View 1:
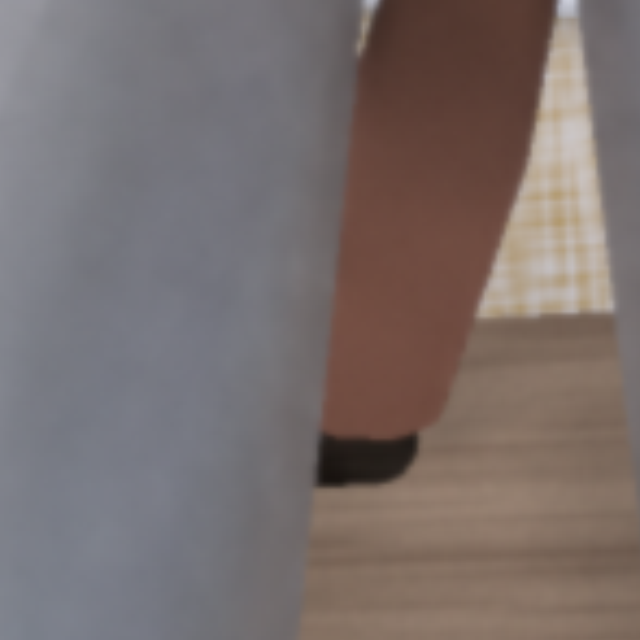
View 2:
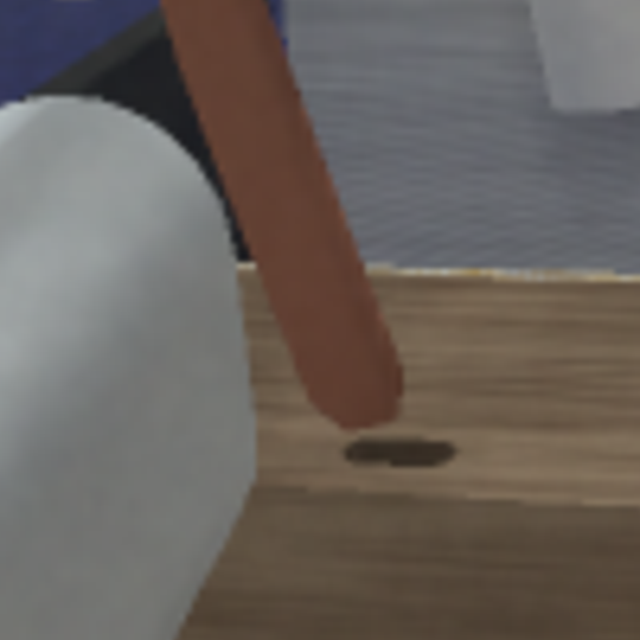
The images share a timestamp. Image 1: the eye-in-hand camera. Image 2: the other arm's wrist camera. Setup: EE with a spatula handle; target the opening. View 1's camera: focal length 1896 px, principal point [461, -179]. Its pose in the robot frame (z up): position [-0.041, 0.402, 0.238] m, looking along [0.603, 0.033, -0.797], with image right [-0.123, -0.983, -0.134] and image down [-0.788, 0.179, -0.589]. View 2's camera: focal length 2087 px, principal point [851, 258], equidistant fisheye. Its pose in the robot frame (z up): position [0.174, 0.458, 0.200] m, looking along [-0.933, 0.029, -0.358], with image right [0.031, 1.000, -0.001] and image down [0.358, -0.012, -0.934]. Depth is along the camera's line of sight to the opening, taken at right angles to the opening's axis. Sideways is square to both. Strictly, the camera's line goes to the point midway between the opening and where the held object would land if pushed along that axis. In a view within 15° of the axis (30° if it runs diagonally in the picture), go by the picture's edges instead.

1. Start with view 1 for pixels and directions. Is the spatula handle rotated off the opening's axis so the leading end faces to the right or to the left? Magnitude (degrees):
14° left
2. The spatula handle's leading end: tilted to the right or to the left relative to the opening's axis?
Left
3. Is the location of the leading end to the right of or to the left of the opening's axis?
Right
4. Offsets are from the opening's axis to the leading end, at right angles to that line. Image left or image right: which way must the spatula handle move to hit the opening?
Image left
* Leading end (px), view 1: [363, 418]
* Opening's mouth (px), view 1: [336, 443]
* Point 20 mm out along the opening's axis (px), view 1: [271, 329]
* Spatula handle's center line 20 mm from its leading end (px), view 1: [396, 287]
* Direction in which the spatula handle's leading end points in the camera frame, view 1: [-0.13, 0.61, 0.78]
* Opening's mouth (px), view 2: [399, 452]
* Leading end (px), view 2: [370, 422]
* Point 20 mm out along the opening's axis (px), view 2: [380, 249]
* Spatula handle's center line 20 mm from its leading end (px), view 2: [293, 224]
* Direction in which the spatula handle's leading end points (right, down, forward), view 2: [0.27, 0.90, 0.35]
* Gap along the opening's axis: 3 mm
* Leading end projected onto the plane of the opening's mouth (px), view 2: [374, 453]
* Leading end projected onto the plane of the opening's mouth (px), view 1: [371, 434]
